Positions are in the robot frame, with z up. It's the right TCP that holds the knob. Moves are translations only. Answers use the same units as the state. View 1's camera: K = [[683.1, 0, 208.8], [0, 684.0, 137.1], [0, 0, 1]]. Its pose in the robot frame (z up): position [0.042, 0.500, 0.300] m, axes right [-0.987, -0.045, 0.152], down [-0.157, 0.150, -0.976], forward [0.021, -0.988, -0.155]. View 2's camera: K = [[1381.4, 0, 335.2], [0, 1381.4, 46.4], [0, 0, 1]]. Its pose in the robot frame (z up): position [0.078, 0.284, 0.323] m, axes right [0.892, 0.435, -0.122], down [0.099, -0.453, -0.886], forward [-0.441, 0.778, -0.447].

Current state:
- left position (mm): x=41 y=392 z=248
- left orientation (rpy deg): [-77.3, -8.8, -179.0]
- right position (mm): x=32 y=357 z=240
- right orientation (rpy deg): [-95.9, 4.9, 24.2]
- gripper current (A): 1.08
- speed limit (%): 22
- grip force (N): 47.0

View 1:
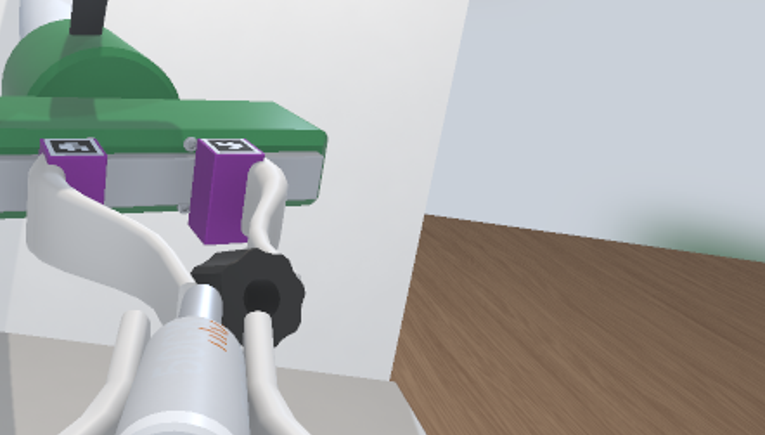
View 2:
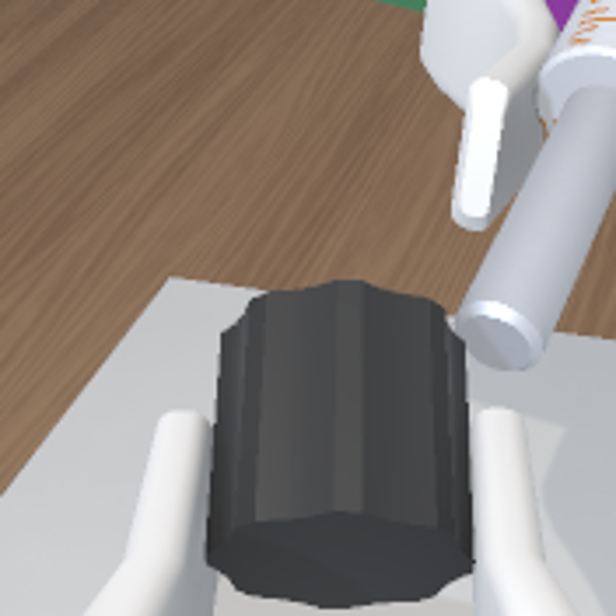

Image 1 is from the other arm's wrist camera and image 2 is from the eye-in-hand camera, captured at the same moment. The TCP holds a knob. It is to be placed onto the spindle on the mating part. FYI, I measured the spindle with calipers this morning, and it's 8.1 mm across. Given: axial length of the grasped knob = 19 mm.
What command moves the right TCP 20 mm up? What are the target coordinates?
x=32 y=357 z=260

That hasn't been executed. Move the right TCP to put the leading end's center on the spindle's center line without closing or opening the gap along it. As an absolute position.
x=44 y=357 z=238
